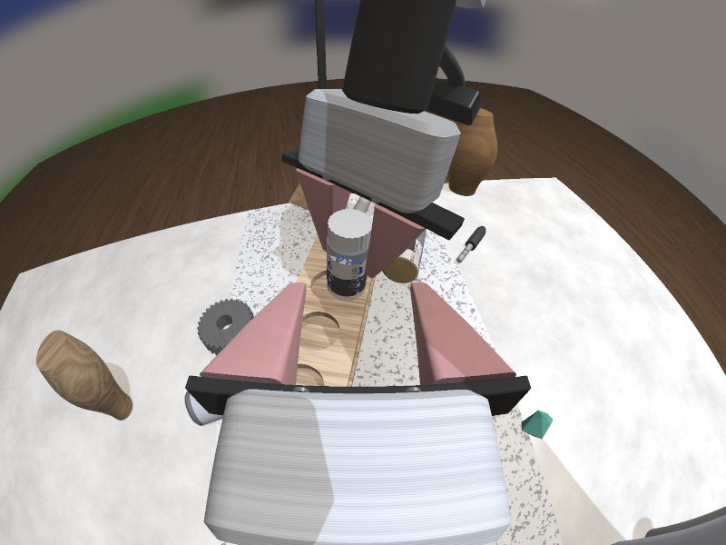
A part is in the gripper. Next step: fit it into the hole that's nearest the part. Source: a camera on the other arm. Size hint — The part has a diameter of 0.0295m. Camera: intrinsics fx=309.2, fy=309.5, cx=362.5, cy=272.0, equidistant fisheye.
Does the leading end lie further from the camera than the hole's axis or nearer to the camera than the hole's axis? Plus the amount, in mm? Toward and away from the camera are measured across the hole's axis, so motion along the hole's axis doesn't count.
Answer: 6.2 mm nearer
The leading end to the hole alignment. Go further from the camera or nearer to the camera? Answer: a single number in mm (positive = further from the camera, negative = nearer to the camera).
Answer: 6.2
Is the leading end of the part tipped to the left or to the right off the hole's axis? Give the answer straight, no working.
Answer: left
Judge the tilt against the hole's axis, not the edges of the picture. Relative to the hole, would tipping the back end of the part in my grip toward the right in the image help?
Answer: No
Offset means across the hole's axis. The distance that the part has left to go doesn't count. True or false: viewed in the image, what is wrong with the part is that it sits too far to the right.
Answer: True
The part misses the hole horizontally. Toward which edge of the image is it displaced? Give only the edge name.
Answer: right
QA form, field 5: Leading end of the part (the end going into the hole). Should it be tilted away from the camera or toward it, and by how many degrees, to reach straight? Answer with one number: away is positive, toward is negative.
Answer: -4°
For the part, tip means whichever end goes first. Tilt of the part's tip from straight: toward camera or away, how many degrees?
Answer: Away, 4°
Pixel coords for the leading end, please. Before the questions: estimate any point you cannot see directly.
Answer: (346, 287)
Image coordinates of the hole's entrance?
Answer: (331, 284)
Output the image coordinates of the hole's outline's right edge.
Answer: (352, 282)
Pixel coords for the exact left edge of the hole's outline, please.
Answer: (310, 286)
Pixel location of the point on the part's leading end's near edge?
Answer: (347, 300)
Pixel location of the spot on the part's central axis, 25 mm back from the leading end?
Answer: (347, 265)
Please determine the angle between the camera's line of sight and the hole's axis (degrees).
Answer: 42
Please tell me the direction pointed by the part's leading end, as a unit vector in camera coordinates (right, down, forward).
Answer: [-0.08, 0.65, 0.76]
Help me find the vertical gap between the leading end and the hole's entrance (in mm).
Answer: 2.6
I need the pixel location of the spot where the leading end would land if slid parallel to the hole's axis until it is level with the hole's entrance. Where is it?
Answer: (346, 289)
